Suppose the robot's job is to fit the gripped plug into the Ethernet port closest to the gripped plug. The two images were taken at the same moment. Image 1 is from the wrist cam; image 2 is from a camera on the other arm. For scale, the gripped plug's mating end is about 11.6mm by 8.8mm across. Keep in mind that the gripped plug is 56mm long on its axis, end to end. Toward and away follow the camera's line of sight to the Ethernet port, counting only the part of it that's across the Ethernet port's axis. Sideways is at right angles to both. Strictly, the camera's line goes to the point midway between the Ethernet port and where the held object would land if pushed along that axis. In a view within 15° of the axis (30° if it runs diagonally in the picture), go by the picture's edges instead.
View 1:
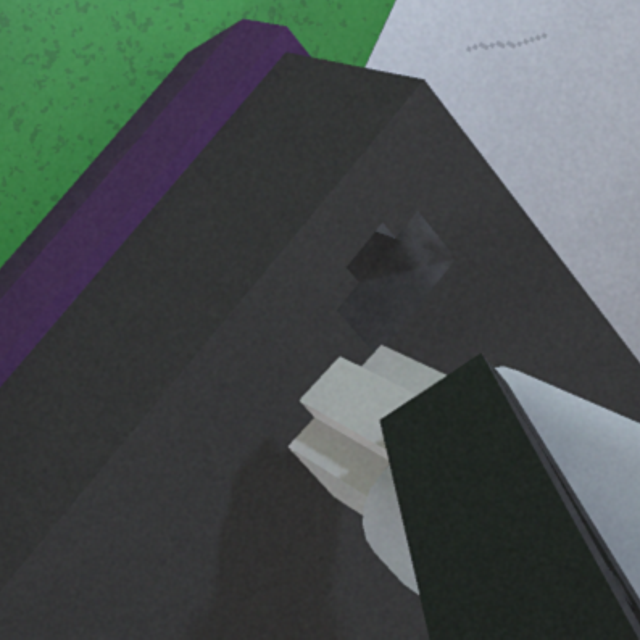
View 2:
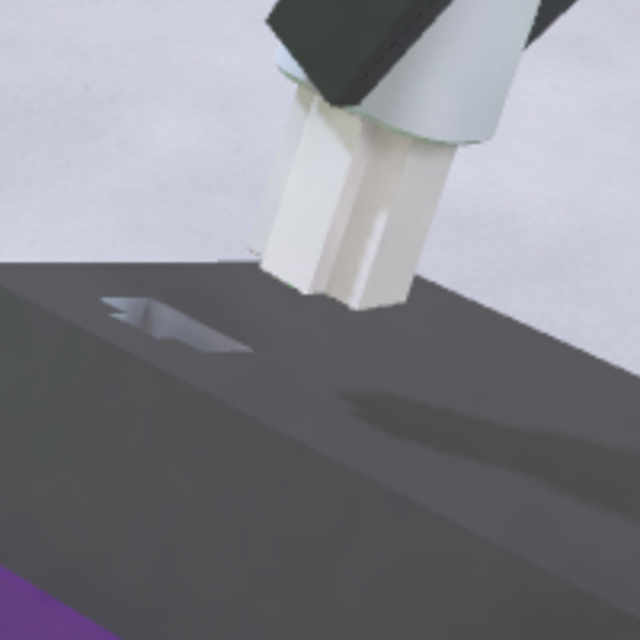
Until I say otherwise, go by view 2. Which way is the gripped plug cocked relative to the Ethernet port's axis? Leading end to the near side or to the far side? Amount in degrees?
far side, 7°

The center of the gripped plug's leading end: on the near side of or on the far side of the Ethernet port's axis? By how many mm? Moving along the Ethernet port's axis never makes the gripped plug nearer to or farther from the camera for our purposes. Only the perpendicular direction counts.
near side, 10 mm

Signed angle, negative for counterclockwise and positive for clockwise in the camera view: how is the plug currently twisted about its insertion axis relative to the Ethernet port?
2°

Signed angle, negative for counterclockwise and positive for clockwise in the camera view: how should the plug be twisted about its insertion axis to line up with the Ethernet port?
-2°

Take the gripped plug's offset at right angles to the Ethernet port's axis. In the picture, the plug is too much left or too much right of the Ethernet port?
Too much right

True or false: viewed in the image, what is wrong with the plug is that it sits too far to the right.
True

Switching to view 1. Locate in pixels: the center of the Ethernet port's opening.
(397, 284)

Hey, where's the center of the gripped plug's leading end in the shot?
(356, 420)

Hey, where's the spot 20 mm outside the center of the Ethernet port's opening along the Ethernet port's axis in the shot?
(558, 343)

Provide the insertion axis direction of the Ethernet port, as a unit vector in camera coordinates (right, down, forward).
[-0.43, -0.17, 0.88]

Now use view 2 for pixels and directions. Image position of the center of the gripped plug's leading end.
(325, 277)

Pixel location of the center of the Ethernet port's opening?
(175, 324)

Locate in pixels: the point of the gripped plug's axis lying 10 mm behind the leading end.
(362, 162)

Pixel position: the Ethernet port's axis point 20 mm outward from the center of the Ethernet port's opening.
(246, 101)

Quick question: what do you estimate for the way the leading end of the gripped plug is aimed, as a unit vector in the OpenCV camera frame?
[-0.31, 0.92, 0.25]

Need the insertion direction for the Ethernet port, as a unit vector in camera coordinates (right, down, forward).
[-0.32, 0.94, 0.14]

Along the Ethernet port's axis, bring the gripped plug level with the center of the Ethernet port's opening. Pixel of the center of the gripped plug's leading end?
(287, 390)

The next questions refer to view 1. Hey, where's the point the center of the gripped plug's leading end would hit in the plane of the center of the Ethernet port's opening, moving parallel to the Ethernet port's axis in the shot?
(286, 385)
